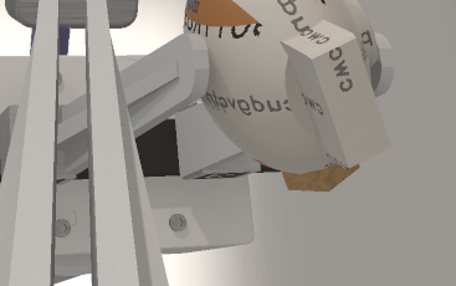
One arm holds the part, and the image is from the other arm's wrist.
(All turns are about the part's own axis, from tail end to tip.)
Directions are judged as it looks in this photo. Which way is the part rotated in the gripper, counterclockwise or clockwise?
counterclockwise
